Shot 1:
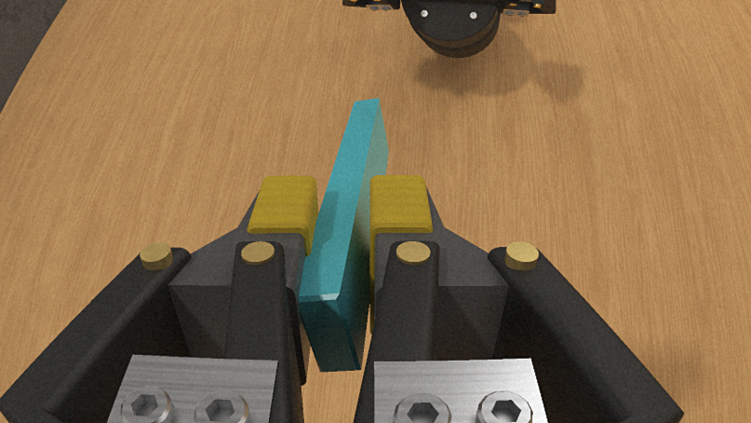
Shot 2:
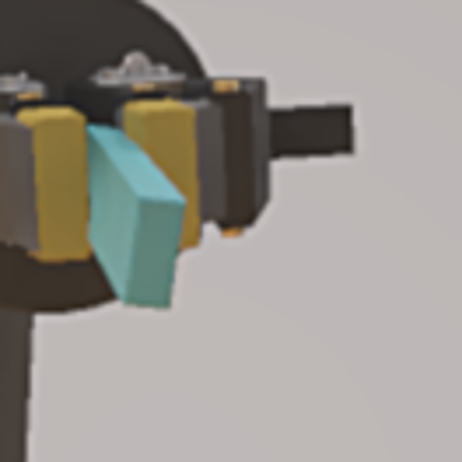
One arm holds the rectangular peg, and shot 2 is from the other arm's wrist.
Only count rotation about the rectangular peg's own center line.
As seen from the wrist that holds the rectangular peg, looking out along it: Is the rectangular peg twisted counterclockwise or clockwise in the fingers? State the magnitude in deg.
Counterclockwise, 10.4°
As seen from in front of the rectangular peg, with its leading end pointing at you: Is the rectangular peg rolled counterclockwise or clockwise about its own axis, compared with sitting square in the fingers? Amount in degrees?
Clockwise, 10.4°
